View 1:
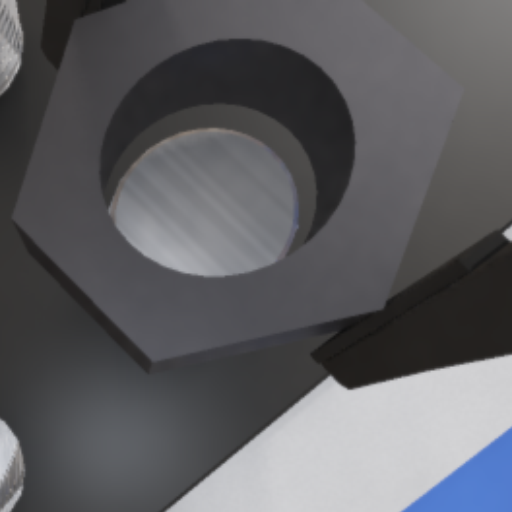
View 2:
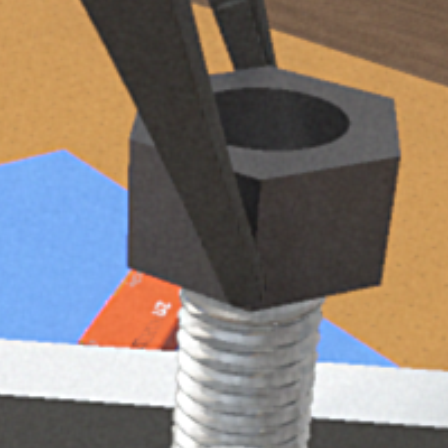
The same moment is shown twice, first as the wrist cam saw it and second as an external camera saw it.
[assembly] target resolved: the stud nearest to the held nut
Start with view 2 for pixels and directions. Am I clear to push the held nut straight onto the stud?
Yes. It's lined up and straight, so guide it straight on.
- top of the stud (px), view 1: [202, 215]
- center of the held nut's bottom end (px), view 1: [206, 203]
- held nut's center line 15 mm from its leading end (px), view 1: [217, 171]
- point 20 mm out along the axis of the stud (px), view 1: [216, 175]
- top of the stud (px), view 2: [252, 281]
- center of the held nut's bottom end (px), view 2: [255, 244]
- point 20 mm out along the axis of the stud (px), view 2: [262, 162]
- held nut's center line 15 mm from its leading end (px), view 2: [263, 153]
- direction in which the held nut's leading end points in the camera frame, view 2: [-0.02, 0.77, 0.63]
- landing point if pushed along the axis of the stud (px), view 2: [252, 281]
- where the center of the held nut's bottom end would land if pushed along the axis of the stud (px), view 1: [202, 215]
